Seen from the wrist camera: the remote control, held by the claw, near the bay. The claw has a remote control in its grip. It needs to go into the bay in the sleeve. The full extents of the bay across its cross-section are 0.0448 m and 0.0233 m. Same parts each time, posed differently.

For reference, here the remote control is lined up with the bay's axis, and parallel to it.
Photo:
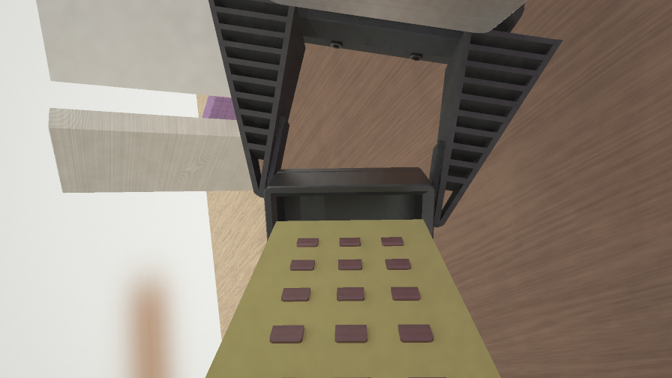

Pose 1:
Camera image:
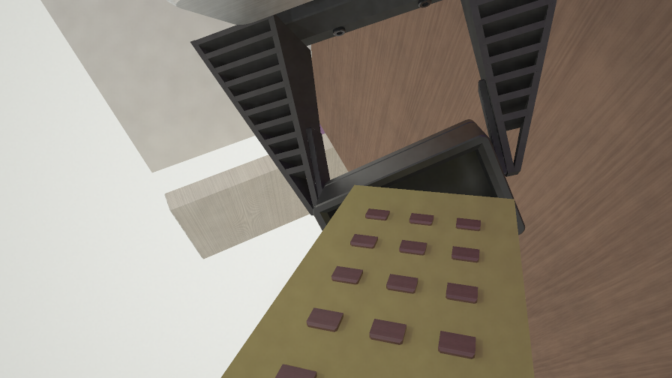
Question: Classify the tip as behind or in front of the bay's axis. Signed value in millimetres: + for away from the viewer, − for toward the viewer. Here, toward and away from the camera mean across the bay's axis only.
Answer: -1
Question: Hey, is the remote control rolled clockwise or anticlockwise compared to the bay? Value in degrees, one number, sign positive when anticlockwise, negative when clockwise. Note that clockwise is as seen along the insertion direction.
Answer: -25
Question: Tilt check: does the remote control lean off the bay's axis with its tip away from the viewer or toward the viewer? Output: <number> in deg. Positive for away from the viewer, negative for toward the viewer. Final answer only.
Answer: -4
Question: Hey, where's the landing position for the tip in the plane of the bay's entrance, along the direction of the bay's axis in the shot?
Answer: (428,214)
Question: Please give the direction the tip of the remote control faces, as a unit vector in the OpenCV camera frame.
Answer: [0.30, -0.40, 0.86]

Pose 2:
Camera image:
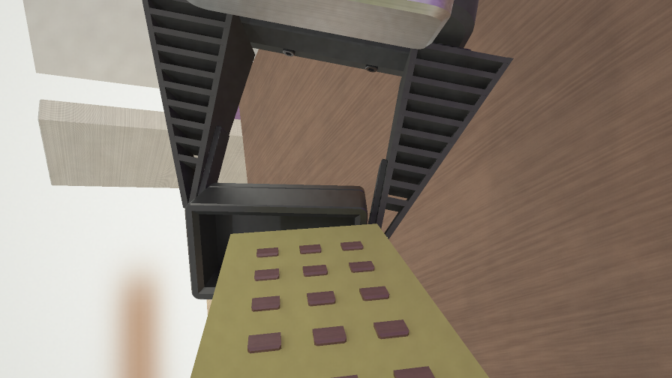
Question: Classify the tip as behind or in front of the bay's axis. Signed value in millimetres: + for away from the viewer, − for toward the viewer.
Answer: -3
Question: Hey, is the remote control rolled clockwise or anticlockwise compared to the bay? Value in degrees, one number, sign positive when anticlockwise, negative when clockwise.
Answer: +2
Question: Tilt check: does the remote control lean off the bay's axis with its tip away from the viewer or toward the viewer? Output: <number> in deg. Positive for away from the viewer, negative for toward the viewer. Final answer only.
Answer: +4
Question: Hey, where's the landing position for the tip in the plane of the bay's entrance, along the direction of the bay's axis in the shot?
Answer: (307,253)
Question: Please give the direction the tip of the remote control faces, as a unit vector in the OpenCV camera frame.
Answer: [-0.15, -0.24, 0.96]

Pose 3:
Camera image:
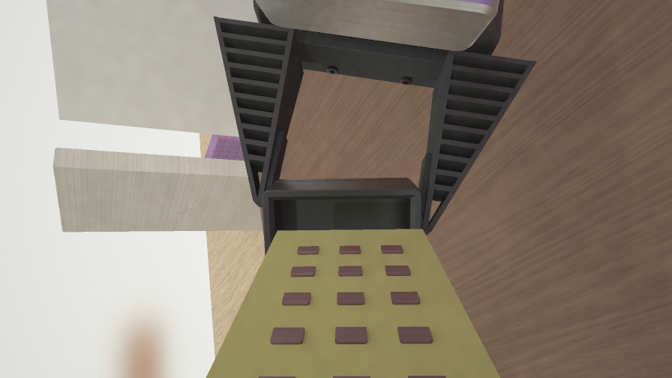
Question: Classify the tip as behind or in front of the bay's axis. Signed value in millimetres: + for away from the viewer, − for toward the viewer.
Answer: +1
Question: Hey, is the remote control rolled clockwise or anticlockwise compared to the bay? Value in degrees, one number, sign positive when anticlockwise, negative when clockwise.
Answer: 0
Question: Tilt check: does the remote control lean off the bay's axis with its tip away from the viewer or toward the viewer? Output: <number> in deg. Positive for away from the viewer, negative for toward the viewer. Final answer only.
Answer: -3
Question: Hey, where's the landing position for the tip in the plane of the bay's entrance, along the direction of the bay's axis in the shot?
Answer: (349,238)
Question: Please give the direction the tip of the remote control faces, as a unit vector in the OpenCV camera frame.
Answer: [0.02, -0.23, 0.97]
